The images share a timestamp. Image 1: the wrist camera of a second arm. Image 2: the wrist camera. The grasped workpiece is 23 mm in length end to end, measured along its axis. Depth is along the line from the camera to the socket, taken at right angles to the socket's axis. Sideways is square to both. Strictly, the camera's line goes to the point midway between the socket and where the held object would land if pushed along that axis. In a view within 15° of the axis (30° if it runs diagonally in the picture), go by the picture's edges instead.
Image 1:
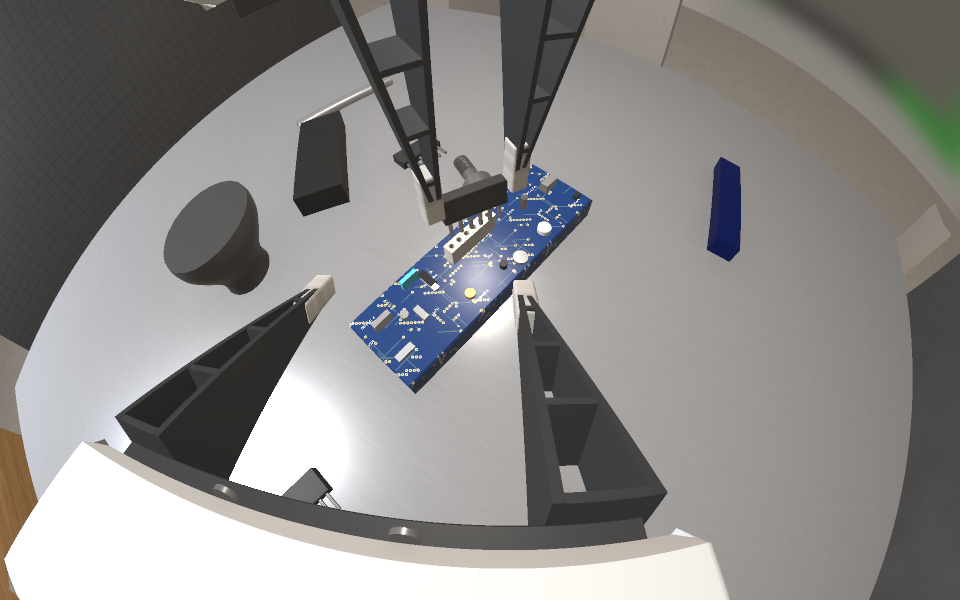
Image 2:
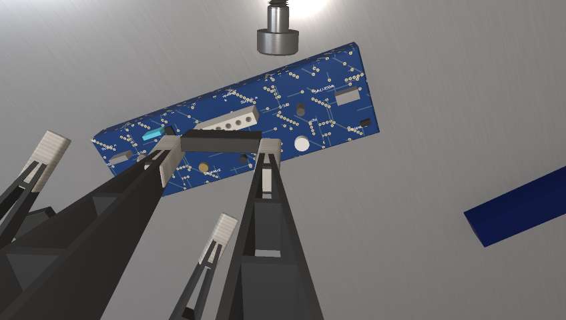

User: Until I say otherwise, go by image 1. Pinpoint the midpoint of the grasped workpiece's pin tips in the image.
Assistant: (476, 225)
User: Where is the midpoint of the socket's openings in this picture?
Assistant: (470, 229)
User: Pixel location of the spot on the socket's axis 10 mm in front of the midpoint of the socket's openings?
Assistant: (469, 216)
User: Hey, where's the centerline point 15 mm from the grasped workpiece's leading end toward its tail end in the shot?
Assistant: (473, 201)
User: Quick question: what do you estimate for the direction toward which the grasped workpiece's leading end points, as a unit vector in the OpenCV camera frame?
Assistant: [0.07, 0.56, 0.82]
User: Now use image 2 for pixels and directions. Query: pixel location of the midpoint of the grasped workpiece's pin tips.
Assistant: (229, 131)
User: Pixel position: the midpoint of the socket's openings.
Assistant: (223, 128)
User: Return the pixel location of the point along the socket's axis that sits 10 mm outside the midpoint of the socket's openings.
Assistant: (219, 136)
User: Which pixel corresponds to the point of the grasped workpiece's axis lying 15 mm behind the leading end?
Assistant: (223, 140)
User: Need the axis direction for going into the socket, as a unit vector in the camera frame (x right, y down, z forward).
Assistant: [0.04, -0.46, 0.89]
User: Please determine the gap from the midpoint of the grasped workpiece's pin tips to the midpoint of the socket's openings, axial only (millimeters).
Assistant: 2
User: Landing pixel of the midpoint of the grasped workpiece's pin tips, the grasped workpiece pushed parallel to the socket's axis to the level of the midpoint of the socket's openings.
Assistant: (229, 129)
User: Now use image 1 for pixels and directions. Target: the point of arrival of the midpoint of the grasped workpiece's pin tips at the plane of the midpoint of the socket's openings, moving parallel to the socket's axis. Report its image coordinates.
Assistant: (476, 228)
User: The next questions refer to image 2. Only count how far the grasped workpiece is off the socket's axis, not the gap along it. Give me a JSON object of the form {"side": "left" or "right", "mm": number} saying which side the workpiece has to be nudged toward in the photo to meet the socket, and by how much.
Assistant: {"side": "left", "mm": 3}
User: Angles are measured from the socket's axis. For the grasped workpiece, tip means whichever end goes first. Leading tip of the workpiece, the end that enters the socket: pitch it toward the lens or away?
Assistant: Toward the lens
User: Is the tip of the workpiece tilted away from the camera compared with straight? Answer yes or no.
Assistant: yes
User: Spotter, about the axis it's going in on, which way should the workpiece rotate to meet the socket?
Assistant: Counterclockwise
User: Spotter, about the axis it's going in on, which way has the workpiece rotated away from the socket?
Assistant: Clockwise
